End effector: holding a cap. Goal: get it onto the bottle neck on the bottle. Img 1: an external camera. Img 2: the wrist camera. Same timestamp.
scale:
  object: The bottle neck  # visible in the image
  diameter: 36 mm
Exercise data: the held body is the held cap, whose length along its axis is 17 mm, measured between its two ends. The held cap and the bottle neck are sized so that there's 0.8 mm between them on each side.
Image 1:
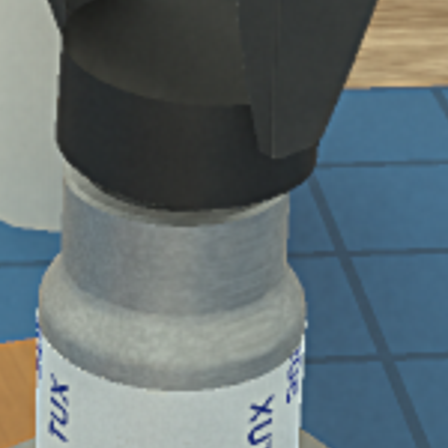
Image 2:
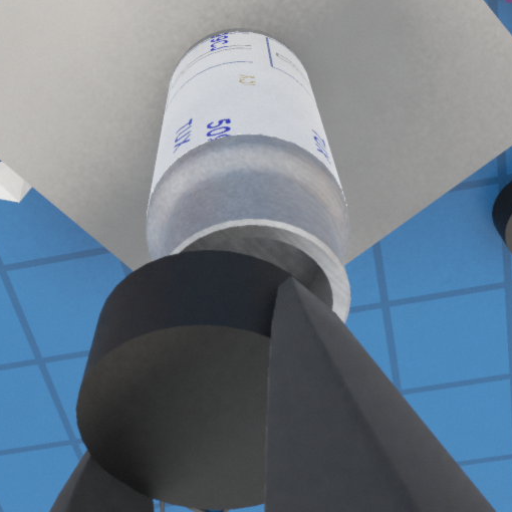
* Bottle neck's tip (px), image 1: (176, 166)
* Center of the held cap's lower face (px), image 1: (186, 142)
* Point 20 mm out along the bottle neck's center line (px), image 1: (181, 50)
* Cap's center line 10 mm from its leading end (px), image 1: (191, 84)
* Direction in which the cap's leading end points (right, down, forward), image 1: [-0.06, 0.93, 0.36]
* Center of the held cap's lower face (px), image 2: (213, 342)
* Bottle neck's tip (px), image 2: (251, 305)
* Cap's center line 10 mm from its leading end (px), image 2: (210, 388)
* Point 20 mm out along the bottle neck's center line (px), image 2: (256, 388)
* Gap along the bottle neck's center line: 7.8 mm
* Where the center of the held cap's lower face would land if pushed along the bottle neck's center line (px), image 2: (213, 312)
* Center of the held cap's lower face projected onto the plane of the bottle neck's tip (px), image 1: (184, 187)
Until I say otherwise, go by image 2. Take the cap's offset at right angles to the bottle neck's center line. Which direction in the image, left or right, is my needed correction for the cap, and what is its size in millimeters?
Right, 6.9 mm
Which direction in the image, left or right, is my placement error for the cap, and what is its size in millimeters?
Left, 6.9 mm
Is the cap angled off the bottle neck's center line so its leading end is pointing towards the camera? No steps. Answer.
Yes
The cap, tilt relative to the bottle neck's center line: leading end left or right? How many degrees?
2° right
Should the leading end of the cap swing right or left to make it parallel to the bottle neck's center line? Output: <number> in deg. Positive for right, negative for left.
-2
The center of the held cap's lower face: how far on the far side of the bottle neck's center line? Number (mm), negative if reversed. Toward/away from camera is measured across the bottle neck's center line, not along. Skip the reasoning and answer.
1.6
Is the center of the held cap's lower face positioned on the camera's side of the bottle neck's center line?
No
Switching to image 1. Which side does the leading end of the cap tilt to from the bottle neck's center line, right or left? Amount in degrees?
3° left
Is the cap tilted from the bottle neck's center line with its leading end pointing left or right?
Left
